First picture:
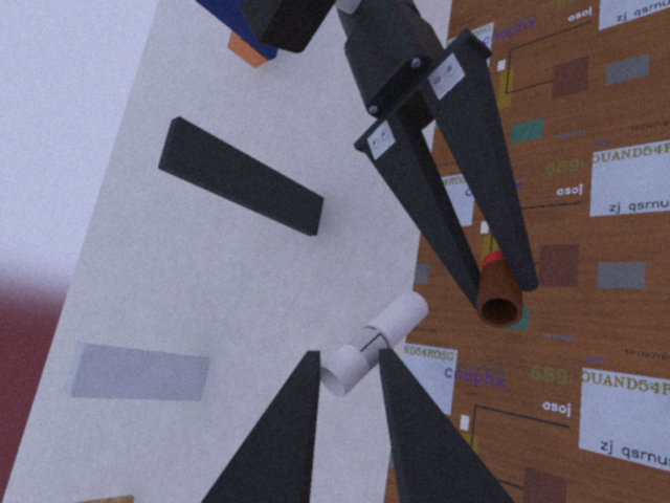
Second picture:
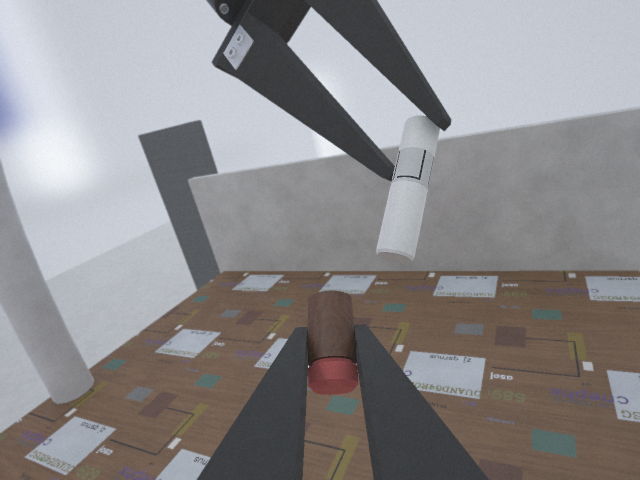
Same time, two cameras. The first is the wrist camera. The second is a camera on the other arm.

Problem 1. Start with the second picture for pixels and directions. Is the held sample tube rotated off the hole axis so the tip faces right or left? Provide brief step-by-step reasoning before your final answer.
Tip at (394, 257)
50 mm back along its center line: (419, 137)
If it were straight, that would be at (379, 156)
The difference has a component of 38.3 px right
At about 2.48 px/mm, that's 38.3 / 2.48 = 15.4 mm
Its back end leans asin(15.4 / 50) = 18° that way, so its tip points left
=> left

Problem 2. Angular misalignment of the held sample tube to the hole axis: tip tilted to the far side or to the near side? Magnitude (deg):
far side, 15°

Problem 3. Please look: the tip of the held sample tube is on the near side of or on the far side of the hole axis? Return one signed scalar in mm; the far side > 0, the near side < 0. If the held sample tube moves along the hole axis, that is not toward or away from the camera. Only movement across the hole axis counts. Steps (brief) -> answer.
The second picture: tip at (394, 257), hole at (329, 300)
The first picture: tip at (415, 303), hole at (499, 311)
Let g be the gap along the axis, d the offset away from the second picture's camera, and s the offset to the right in the second picture
s ≈ 26.2 mm
In the second picture it looks 14.1 mm out along the axis: 0.91 g - 0.41 d + 0.04 s = 14.1
In the first picture it looks -0.8 mm out along the axis: 0.66 g + 0.63 d + 0.42 s = -0.8
Solving: g = 4.0 mm, d = -22.9 mm
=> -22.9
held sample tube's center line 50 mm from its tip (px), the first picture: (340, 374)
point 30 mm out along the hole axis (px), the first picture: (497, 364)
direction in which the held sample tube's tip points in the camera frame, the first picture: [0.67, -0.47, 0.57]
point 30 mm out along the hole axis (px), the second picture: (326, 239)
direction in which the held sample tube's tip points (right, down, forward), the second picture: [-0.24, 0.94, -0.24]
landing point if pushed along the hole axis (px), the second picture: (395, 267)
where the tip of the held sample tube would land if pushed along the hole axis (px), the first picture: (417, 297)

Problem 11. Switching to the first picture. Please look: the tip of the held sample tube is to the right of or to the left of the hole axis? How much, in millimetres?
left, 34.9 mm

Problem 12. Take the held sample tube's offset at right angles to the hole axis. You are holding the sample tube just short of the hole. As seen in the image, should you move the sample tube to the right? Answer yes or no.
Yes
